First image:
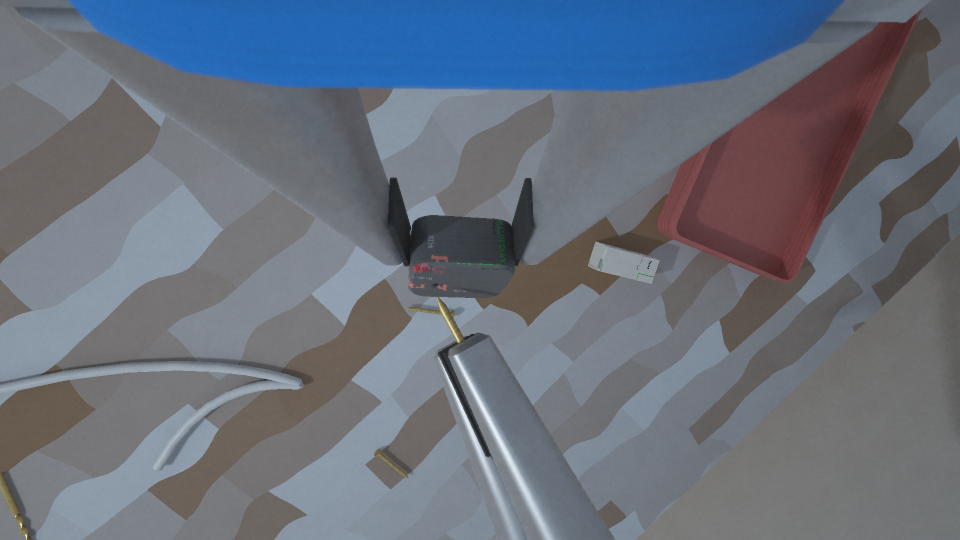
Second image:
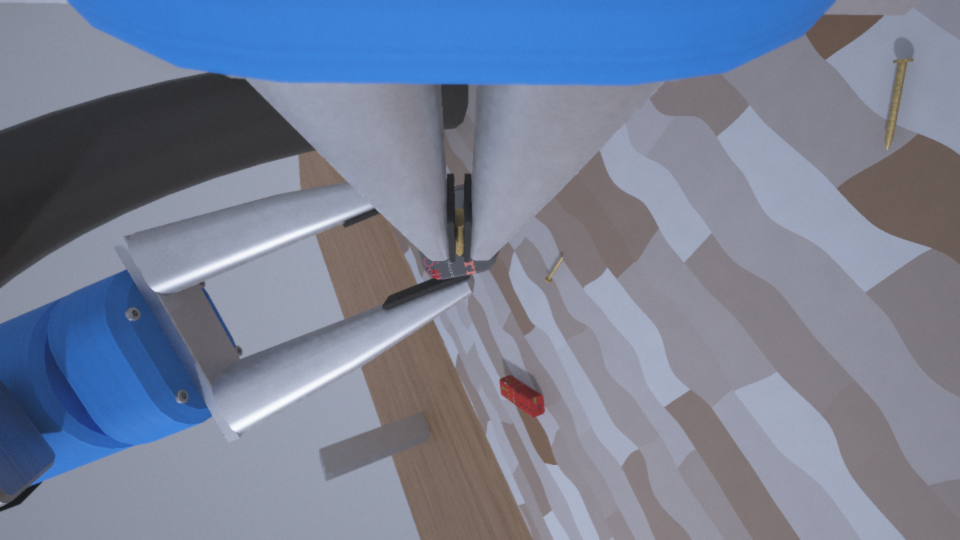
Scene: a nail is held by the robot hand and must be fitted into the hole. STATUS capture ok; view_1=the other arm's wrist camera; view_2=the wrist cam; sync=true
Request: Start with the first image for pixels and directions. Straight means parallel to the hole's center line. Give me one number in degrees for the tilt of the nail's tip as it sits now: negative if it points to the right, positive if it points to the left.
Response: +28°
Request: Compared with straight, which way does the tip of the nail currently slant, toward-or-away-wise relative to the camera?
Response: Toward the camera
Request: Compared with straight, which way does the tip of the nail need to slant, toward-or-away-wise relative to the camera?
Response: Away from the camera
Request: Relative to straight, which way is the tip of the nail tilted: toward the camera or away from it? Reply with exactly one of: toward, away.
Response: toward
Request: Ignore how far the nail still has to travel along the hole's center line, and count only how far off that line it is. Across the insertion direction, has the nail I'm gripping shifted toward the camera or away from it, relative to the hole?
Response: It has shifted toward the camera.
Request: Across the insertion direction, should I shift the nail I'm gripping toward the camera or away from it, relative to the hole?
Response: I should shift it away from the camera.
